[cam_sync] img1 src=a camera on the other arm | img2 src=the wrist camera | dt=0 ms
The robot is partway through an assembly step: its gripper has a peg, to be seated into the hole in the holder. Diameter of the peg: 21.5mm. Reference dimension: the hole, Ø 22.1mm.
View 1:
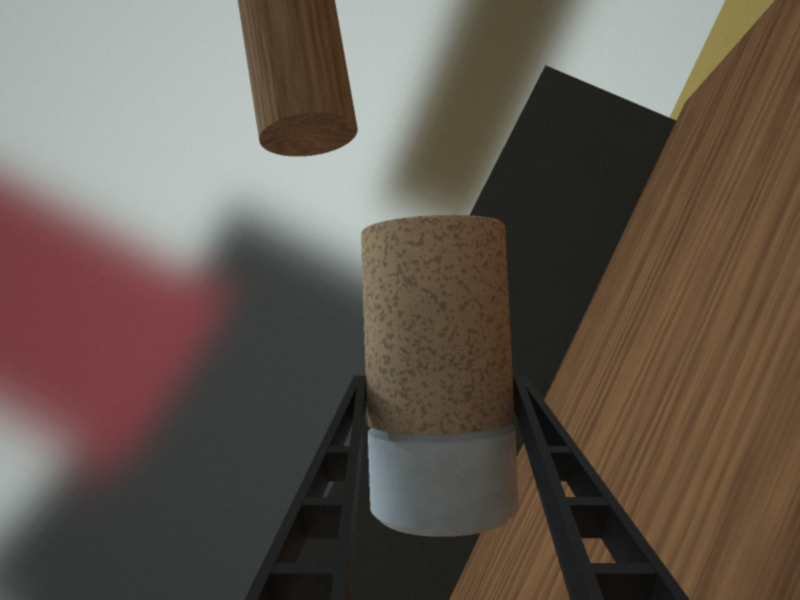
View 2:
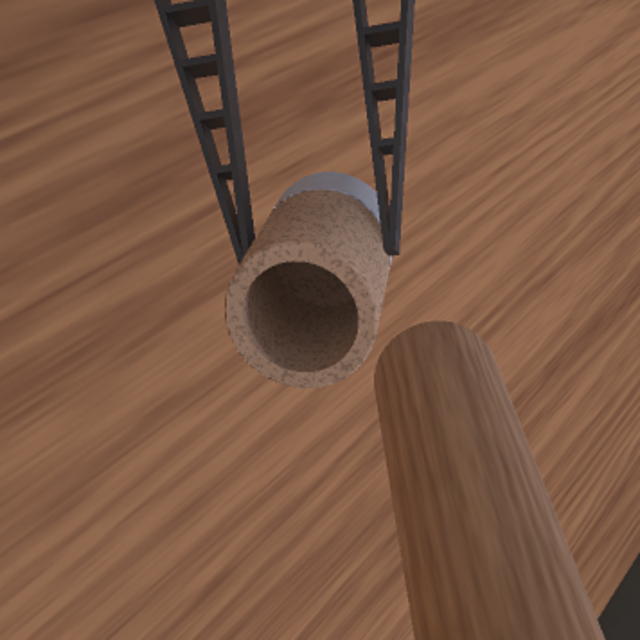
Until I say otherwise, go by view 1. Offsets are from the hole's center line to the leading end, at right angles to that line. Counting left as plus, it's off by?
25 mm

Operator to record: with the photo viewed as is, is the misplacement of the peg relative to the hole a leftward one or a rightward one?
Leftward

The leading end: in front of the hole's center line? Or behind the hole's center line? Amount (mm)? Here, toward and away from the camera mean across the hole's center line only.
Behind, 8 mm

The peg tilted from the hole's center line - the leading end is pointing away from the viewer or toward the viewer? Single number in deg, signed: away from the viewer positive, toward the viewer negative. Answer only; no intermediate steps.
-4

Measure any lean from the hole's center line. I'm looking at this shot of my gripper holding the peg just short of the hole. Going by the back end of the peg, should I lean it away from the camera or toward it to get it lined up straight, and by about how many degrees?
Toward the camera, 4°
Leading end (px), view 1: x=309, y=136
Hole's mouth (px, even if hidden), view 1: x=432, y=229
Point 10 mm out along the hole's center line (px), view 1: x=430, y=181
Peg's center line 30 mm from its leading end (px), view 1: x=288, y=10
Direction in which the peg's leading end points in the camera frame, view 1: [0.18, 0.98, -0.13]
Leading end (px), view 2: x=435, y=379
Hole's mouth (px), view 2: x=300, y=318
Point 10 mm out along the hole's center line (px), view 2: x=293, y=337
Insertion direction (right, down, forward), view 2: [0.01, -0.54, 0.84]
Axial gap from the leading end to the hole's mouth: 23 mm
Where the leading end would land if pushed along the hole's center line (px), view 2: x=438, y=331
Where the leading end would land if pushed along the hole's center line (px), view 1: x=312, y=239
